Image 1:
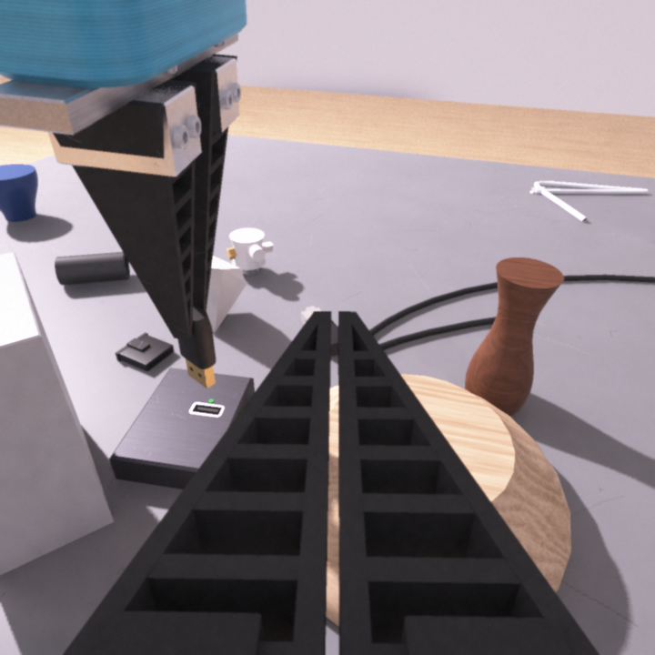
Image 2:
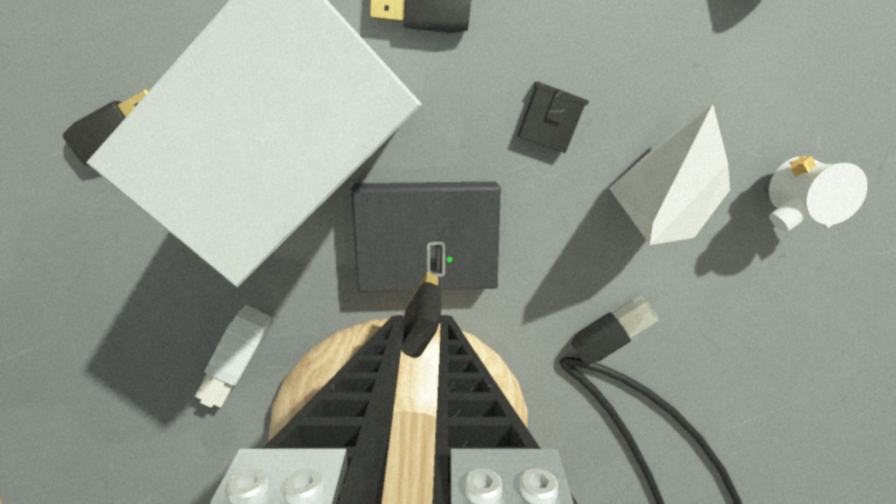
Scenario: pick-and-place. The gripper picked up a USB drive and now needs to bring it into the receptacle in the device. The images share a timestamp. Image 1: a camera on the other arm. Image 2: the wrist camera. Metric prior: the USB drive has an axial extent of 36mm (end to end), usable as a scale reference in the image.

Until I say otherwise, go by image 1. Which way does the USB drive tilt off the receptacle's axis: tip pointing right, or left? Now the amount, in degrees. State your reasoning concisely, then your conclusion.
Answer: Tip at (201, 379)
20 mm back along its center line: (195, 342)
If it were straight, that would be at (195, 339)
The difference has a component of 0.4 px right
At about 2.69 px/mm, that's 0.4 / 2.69 = 0.1 mm
Its back end leans asin(0.1 / 20) = 0° that way
Final answer: 0°

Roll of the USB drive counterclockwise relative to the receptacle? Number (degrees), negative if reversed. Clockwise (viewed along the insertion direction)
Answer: -30

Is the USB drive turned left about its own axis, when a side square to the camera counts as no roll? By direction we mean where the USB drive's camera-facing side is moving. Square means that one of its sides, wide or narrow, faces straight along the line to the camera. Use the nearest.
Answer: no

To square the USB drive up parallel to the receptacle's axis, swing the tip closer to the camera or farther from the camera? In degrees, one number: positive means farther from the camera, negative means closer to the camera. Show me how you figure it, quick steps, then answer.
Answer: Tip at (201, 379)
20 mm back along its center line: (195, 342)
If it were straight, that would be at (195, 339)
The difference has a component of 2.6 px closer to the camera
At about 1.51 px/mm, that's 2.6 / 1.51 = 1.7 mm
Its back end leans asin(1.7 / 20) = 5° that way, so its tip points farther from the camera
Final answer: -5

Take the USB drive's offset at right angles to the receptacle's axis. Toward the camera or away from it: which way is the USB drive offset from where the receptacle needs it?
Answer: Toward

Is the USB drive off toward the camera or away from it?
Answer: toward

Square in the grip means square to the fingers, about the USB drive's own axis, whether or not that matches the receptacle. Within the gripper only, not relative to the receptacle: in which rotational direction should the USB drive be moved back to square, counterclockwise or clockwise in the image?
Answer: Counterclockwise
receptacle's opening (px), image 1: (206, 409)
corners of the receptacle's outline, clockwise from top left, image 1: (195, 403), (222, 407), (218, 415), (191, 411)
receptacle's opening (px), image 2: (436, 259)
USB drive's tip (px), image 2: (424, 287)
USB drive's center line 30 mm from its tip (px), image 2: (420, 329)
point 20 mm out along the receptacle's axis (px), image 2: (439, 277)
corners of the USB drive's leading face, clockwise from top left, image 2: (427, 271), (438, 277), (422, 303), (411, 297)
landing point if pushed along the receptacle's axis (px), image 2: (423, 266)
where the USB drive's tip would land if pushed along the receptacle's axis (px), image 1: (208, 419)
